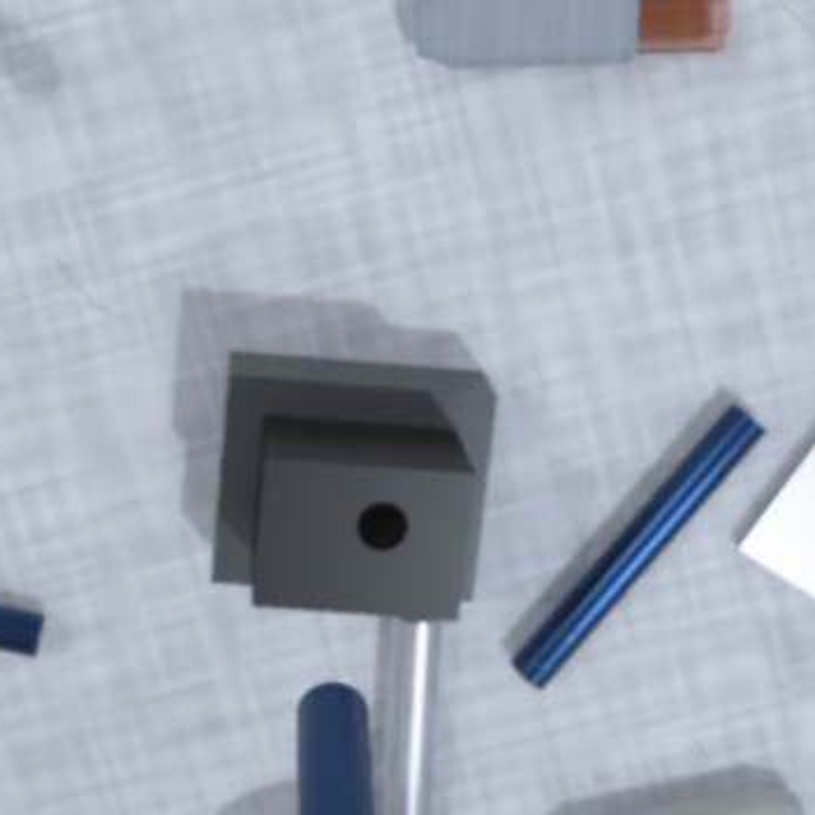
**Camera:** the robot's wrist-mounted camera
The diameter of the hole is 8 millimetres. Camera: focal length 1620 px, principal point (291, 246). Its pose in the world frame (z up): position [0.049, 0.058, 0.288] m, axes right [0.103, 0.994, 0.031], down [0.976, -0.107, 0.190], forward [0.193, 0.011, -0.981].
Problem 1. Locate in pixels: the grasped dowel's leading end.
(332, 714)
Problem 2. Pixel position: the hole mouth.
(382, 526)
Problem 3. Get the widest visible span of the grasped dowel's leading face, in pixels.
73
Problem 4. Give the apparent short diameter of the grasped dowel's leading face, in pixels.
64
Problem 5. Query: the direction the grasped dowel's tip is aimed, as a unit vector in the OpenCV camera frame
[0.00, -0.28, 0.96]
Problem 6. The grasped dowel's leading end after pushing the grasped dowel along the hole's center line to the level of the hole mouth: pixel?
(304, 476)
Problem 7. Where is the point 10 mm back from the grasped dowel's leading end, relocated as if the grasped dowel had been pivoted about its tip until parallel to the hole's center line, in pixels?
(338, 761)
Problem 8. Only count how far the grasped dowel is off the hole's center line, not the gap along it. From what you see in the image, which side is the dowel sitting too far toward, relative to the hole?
The left
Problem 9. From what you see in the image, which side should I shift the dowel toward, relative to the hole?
The right
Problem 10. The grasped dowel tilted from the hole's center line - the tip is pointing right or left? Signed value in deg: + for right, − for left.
3
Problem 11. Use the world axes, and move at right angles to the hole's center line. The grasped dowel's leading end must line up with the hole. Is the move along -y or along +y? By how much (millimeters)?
11.0 mm +y
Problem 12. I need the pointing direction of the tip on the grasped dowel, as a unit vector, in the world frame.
[-0.09, 0.04, -1.00]
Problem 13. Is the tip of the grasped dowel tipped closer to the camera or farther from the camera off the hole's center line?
closer
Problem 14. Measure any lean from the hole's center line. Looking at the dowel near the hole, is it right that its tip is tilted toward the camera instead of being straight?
Yes
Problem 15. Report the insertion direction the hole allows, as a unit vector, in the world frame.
[0.00, 0.00, -1.00]
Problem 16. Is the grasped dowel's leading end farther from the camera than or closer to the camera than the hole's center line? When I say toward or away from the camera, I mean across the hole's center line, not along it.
closer
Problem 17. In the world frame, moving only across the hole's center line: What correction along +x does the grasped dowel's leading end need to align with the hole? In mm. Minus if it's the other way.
9.4
